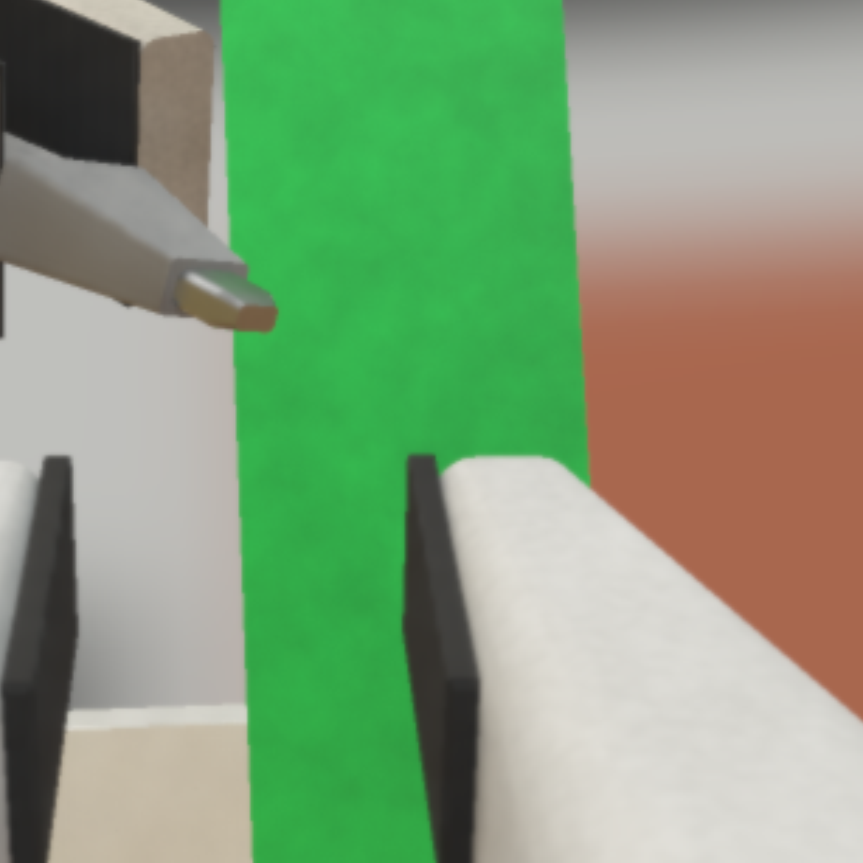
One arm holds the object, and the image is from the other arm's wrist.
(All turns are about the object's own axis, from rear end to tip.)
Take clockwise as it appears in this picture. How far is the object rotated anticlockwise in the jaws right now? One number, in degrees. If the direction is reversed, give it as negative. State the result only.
-15

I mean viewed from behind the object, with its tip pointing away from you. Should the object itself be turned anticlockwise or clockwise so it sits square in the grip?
Clockwise
